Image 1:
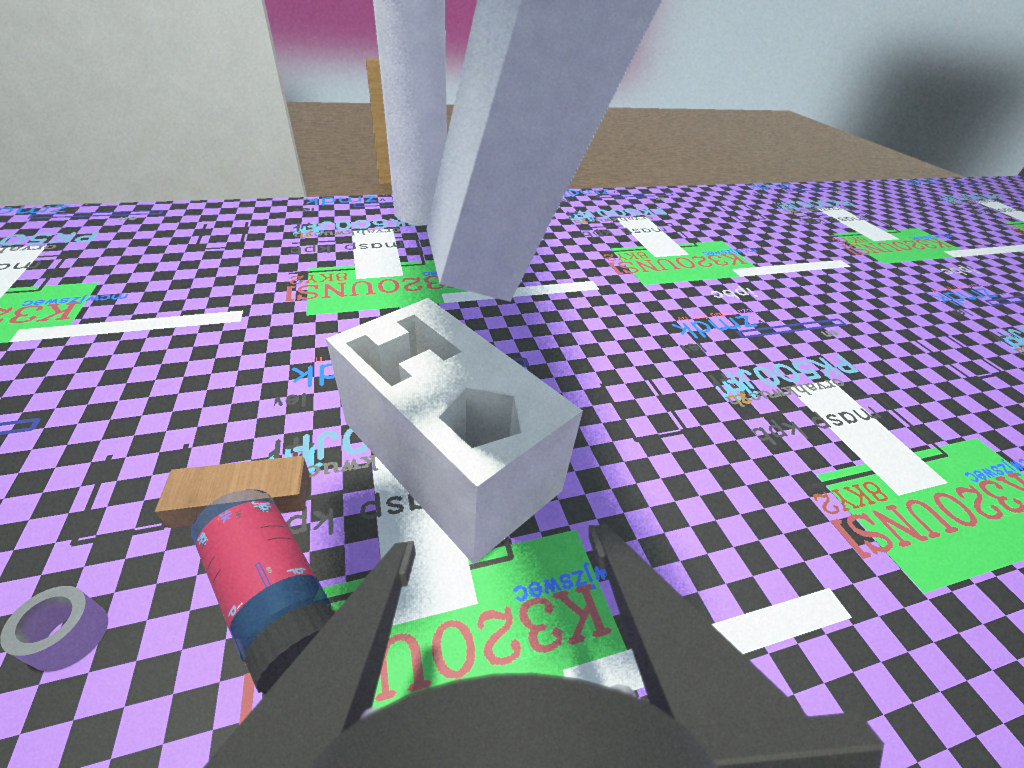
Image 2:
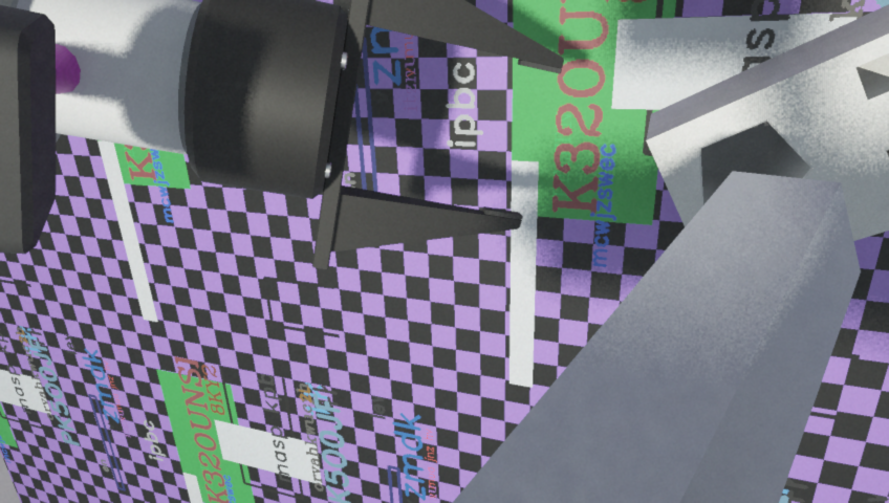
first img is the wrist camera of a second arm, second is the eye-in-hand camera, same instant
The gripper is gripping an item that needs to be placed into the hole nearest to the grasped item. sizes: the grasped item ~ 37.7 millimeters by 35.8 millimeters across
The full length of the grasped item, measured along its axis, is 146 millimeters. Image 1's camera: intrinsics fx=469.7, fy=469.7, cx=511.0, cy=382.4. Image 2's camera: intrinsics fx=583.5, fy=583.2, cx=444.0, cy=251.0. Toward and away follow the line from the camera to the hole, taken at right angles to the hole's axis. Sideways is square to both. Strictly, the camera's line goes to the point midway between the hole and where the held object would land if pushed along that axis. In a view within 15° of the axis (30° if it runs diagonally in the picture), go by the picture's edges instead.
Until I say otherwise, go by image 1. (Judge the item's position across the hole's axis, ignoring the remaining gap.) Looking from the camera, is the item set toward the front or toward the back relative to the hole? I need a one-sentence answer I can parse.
It is set toward the front.
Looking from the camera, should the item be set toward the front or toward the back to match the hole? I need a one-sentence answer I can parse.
It should be set toward the back.
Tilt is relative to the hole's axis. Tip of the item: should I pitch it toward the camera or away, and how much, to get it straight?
Toward, 17°
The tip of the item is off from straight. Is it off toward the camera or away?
away
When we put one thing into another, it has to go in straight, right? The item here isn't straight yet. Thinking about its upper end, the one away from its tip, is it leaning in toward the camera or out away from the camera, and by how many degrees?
In toward the camera, 17 degrees.
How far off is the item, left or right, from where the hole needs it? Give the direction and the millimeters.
4.0 mm left
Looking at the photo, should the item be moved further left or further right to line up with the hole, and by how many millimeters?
Further right, 4.0 mm
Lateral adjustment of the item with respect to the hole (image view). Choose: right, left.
Right
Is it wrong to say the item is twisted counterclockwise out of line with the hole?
Yes
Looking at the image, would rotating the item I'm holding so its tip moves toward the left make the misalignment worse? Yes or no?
Yes
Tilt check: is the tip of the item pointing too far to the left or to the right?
left
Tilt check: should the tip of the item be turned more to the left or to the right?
right
